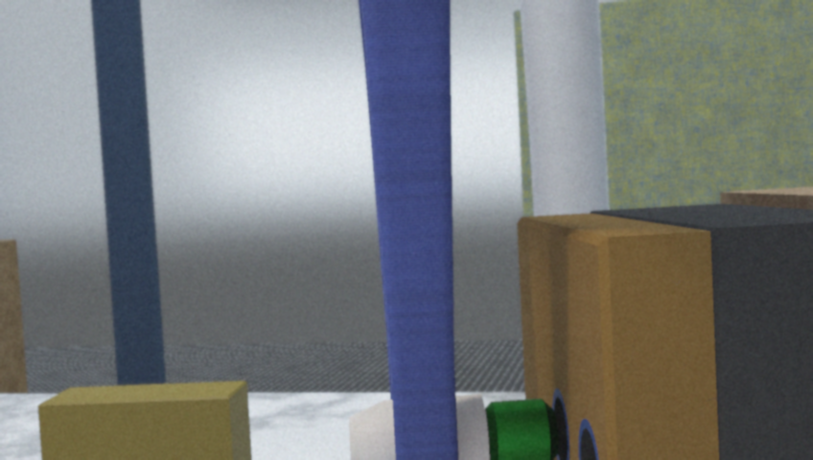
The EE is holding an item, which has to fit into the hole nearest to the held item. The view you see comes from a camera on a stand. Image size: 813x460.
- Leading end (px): [553, 432]
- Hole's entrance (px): [560, 431]
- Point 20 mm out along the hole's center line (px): [460, 438]
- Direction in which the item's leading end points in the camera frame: [1.00, -0.06, 0.04]
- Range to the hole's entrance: 20.4 cm
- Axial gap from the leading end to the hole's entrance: 1 mm
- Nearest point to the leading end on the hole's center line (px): [553, 432]
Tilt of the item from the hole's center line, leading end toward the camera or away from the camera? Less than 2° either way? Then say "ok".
ok
